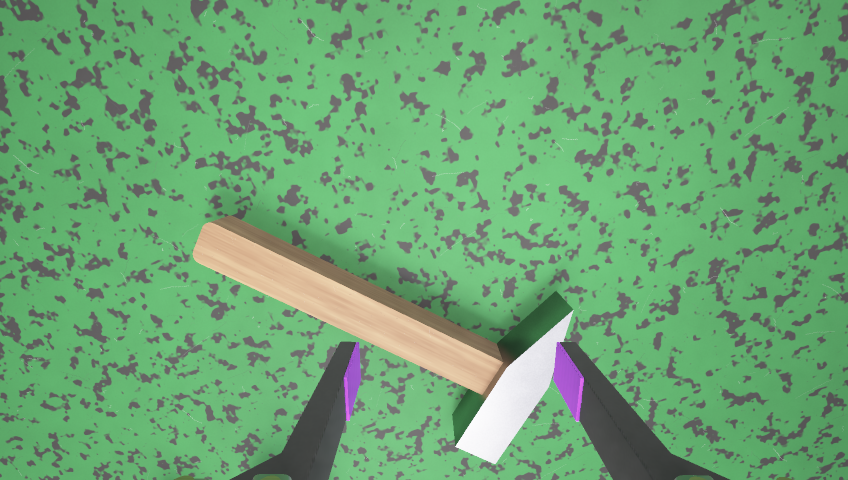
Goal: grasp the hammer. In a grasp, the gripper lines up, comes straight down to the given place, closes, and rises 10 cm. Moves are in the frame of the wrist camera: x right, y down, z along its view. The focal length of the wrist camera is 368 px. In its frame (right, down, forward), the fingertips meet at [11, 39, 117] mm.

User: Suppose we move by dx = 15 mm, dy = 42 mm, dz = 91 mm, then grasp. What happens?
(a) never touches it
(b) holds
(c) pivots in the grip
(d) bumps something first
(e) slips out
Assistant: d

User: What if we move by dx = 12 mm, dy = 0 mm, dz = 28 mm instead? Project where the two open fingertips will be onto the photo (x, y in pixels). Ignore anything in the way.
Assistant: [403, 337] and [560, 337]

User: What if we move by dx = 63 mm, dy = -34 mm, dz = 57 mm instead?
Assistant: [514, 250] and [645, 250]

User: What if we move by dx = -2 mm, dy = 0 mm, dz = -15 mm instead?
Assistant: [342, 378] and [565, 379]
